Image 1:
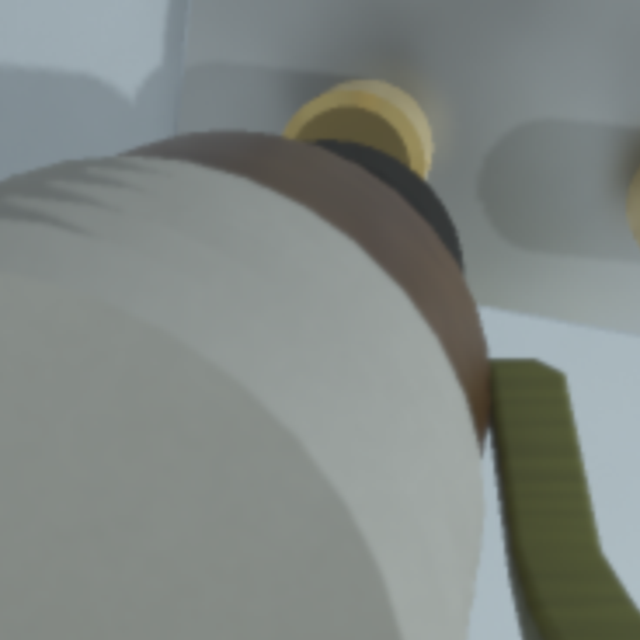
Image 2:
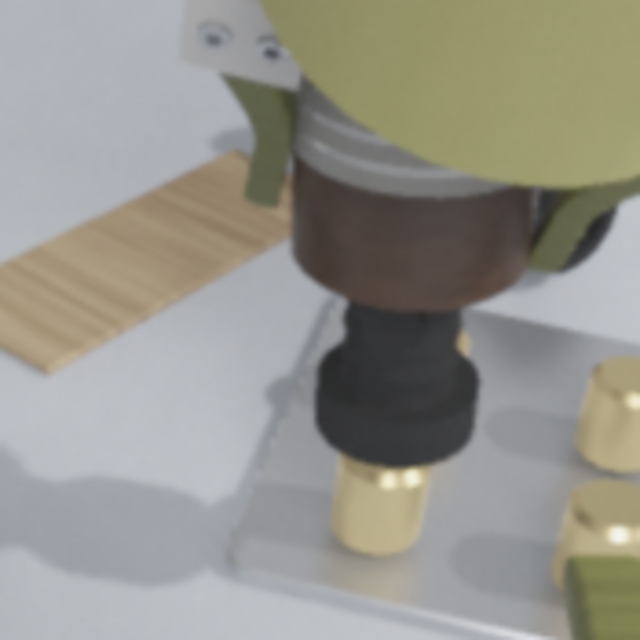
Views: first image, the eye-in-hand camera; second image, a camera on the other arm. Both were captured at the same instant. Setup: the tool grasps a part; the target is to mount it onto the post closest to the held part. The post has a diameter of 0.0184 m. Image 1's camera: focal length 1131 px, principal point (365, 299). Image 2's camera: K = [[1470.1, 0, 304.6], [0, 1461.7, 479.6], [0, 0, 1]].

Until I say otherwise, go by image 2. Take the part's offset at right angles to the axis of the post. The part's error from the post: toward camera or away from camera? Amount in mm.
Toward camera, 9.4 mm.

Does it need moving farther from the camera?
Yes.

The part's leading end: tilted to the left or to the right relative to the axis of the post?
right

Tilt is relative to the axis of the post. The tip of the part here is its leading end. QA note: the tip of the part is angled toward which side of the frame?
Right

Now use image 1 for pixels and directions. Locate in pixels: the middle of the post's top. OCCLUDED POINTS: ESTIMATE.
(348, 168)

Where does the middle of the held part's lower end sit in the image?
(331, 272)

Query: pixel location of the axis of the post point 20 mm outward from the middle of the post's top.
(325, 197)

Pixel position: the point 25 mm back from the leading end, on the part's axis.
(276, 338)

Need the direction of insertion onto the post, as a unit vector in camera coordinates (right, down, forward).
[0.11, -0.26, 0.96]

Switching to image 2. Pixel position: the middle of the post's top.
(387, 450)

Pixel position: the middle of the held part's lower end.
(394, 420)

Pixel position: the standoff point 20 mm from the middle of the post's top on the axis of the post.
(401, 367)

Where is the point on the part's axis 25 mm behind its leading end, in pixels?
(404, 305)

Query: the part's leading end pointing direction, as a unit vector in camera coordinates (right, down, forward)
[-0.03, 0.77, 0.63]

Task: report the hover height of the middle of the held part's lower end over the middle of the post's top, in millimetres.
14.4

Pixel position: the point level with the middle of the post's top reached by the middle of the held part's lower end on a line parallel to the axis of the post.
(384, 480)

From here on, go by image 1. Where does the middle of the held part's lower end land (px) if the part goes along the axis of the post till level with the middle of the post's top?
(347, 244)
